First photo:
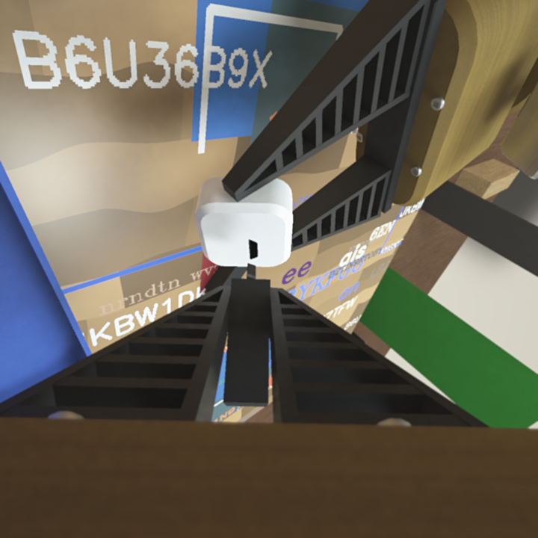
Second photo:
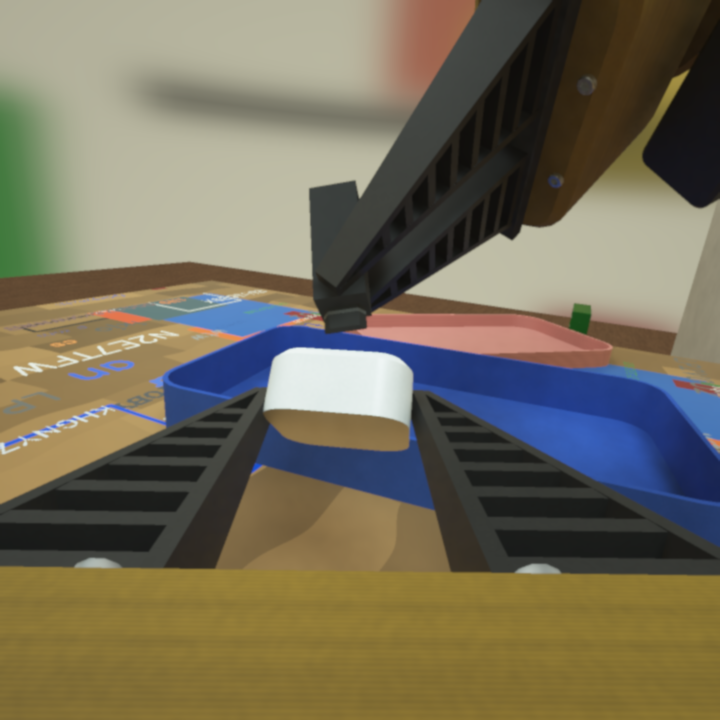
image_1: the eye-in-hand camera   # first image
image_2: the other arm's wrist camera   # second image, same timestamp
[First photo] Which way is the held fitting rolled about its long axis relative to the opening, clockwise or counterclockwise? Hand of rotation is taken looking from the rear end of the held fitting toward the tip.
Clockwise
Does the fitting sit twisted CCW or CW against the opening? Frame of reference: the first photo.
It sits twisted 3° CW.
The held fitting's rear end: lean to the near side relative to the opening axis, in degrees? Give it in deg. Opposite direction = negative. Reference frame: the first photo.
-10
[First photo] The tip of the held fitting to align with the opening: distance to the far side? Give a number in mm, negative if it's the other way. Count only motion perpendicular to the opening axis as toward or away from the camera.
2.7
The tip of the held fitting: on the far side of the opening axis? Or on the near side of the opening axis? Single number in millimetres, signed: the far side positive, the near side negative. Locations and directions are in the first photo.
-2.7
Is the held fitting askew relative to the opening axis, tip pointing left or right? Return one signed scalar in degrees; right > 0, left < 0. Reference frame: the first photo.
-1
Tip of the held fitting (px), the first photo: [251, 270]
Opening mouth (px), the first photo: [253, 249]
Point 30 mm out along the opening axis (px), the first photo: [249, 319]
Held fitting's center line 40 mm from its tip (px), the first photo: [246, 386]
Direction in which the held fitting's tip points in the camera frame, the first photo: [0.02, -0.90, 0.43]
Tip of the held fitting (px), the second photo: [345, 329]
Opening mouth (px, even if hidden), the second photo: [329, 368]
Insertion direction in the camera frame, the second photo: [-0.11, 0.92, -0.38]
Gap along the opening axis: 11.7 mm
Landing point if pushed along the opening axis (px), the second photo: [339, 369]
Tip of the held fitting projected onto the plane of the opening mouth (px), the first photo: [253, 245]
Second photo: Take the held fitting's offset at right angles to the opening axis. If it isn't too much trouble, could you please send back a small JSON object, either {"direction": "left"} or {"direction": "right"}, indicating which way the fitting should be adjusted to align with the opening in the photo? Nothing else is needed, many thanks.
{"direction": "left"}
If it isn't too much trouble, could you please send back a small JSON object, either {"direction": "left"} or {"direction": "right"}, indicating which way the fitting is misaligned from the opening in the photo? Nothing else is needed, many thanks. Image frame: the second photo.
{"direction": "right"}
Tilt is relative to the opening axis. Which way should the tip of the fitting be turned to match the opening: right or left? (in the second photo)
Left
